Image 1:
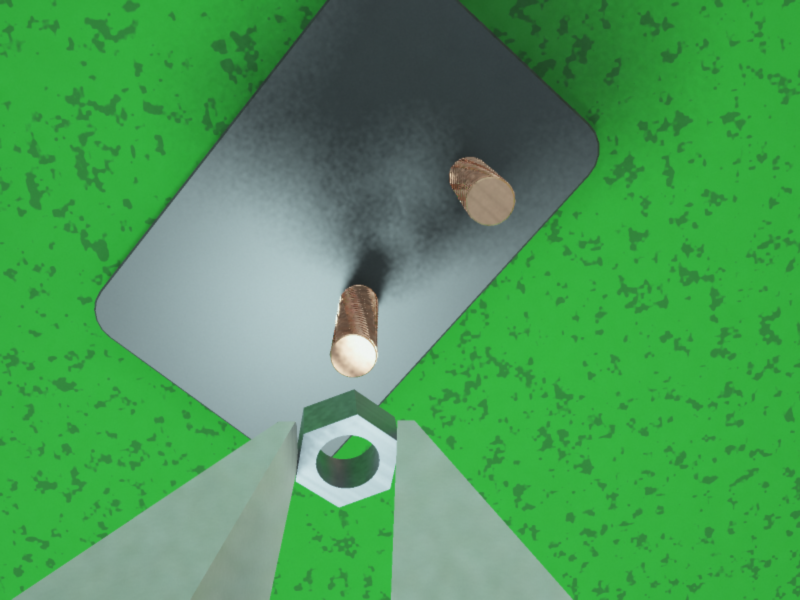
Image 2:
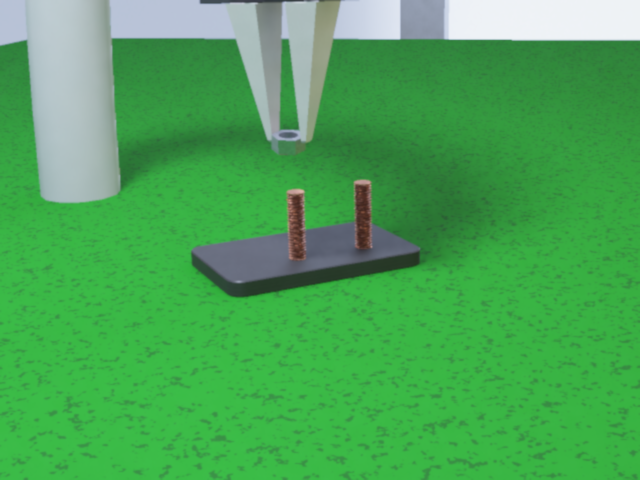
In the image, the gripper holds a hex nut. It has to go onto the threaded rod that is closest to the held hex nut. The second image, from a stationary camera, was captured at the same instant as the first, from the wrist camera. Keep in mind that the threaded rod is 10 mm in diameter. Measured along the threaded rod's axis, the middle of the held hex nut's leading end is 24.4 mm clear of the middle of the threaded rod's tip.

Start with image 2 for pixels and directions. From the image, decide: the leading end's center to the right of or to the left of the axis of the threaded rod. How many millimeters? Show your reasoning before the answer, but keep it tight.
Leading end at (288, 149), threaded rod at (295, 191)
Gap along the axis ≈ 24.4 mm
Pushed straight on, it lands at (290, 193)
Its miss has a component of 5.4 px to the left
Scale that way ≈ 1.82 px/mm
Offset = 5.4 / 1.82 = 3.0 mm
Final answer: Left, 3.0 mm

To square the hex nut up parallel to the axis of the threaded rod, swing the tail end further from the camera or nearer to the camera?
Further

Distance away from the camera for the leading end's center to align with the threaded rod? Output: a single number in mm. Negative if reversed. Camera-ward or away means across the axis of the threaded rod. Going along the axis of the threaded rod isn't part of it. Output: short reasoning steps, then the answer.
Image 2: leading end at (288, 149), threaded rod at (295, 191)
Image 1: leading end at (345, 433), threaded rod at (353, 356)
Let g be the gap along the axis, d the offset away from image 2's camera, and s the offset to the right in image 2
s ≈ -2.9 mm
In image 2 it looks 22.6 mm out along the axis: 0.97 g + 0.24 d = 22.6
In image 1 it looks 13.7 mm out along the axis: 0.35 g - 0.79 d - 0.5 s = 13.7
Solving: g = 24.5 mm, d = -4.7 mm
Final answer: 4.7

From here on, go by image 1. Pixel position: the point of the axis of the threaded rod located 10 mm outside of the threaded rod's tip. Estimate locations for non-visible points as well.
(351, 374)

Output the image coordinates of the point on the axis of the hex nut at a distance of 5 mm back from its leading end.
(346, 450)

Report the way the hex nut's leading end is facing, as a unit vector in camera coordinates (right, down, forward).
[-0.13, -0.39, 0.91]

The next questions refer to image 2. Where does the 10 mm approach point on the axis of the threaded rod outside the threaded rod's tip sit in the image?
(294, 173)

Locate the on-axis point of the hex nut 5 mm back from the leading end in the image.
(288, 141)

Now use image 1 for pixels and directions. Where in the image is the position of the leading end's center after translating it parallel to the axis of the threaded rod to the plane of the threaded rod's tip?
(350, 380)

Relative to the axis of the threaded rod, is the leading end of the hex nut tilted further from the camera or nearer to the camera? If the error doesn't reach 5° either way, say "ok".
Nearer
